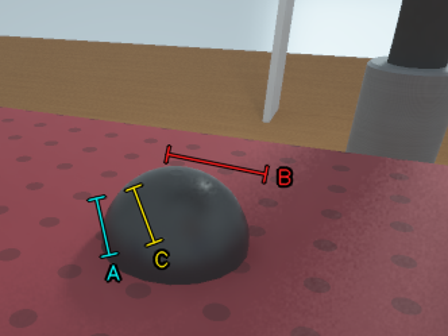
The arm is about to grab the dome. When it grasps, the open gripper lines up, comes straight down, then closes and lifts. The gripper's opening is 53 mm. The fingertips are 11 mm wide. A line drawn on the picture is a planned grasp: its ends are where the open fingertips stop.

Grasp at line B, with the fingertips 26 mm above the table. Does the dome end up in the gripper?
No.
